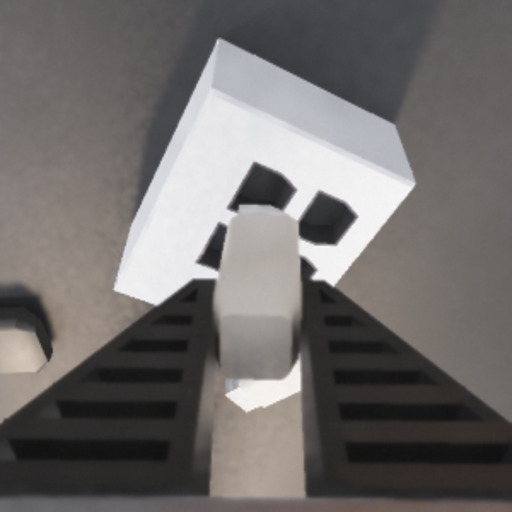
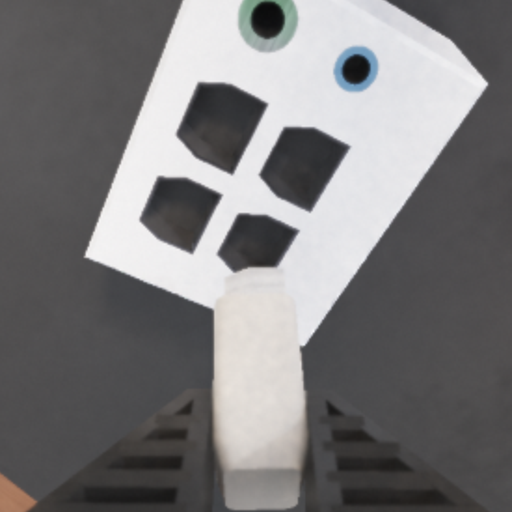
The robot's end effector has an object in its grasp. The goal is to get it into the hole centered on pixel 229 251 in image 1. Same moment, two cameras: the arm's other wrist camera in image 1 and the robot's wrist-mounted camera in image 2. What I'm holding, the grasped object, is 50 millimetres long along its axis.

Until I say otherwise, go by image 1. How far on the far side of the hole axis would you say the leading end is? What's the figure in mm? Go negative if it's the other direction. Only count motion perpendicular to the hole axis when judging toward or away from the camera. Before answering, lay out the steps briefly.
Image 1: leading end at x=264, y=232, hole at x=229, y=251
Image 2: leading end at x=253, y=293, hole at x=300, y=166
Let g be the gap along the axis, d the offset away from image 1's camera, and s the offset to the right in image 1
s ≈ 9.9 mm
In image 1 it looks -5.6 mm out along the axis: 0.64 g + 0.77 d - 0.03 s = -5.6
In image 2 it looks 26.2 mm out along the axis: 0.39 g - 0.9 d - 0.17 s = 26.2
Solving: g = 19.1 mm, d = -22.7 mm
Answer: -22.7
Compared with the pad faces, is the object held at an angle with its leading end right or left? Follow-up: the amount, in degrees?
right, 2 deg
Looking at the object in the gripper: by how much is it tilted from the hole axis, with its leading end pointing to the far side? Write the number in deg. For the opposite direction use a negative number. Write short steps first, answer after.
Leading end at x=264, y=232
30 mm back along its center line: x=259, y=293
If it were straight, that would be at x=265, y=314
The difference has a component of 18.8 px to the near side
At about 3.23 px/mm, that's 18.8 / 3.23 = 5.8 mm
Its rear end leans asin(5.8 / 30) = 11° that way, so its leading end points to the far side
Answer: 11
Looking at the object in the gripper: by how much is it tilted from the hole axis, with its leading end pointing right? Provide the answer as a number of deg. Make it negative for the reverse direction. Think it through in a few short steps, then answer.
Leading end at x=264, y=232
30 mm back along its center line: x=259, y=293
If it were straight, that would be at x=265, y=314
The difference has a component of 6.4 px left
At about 4.5 px/mm, that's 6.4 / 4.5 = 1.4 mm
Its rear end leans asin(1.4 / 30) = 3° that way, so its leading end points right
Answer: 3
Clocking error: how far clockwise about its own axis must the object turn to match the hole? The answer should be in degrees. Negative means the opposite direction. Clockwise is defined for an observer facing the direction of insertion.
27
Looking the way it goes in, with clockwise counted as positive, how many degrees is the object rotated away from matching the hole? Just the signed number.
-27
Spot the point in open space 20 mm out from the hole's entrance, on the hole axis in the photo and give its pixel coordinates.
x=226, y=296
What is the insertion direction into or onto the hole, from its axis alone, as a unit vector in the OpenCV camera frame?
[0.01, -0.64, 0.77]
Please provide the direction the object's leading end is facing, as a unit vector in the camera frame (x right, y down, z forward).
[0.05, -0.47, 0.88]
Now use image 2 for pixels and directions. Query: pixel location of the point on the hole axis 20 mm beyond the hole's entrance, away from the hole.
x=305, y=206
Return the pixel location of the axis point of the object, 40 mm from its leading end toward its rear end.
x=259, y=443
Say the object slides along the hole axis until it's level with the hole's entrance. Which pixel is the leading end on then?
x=254, y=251
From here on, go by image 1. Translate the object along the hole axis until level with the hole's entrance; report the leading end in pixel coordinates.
x=264, y=192
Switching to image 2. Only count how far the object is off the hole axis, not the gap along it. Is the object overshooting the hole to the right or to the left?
left
